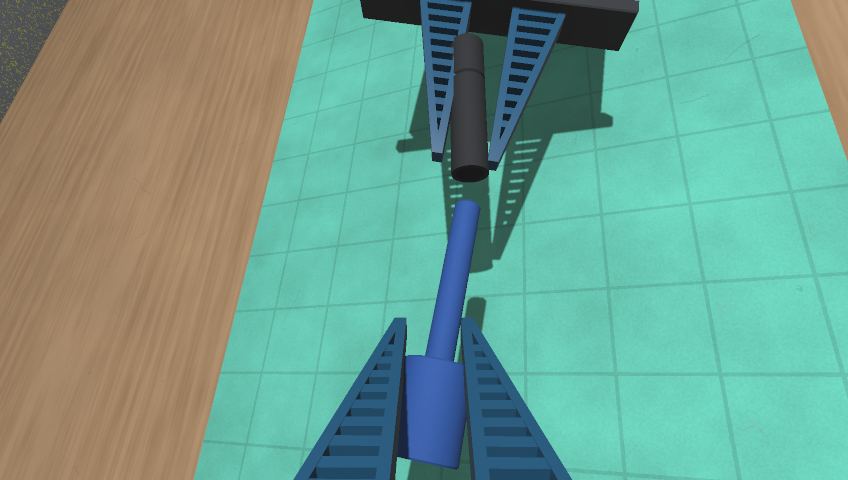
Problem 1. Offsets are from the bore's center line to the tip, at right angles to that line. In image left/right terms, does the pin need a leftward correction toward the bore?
No

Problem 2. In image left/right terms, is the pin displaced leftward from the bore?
Yes

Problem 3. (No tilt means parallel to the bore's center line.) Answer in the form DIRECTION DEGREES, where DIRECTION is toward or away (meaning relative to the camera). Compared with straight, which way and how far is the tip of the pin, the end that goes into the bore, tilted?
away 5

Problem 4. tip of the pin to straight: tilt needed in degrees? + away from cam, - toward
-5°

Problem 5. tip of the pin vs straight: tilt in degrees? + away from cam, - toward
+5°

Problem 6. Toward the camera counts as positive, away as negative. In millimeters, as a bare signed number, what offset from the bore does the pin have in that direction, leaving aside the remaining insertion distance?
3

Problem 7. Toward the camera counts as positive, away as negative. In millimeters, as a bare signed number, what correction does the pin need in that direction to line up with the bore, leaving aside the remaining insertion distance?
-3

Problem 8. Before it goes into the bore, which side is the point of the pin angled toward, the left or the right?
It's angled toward the right.
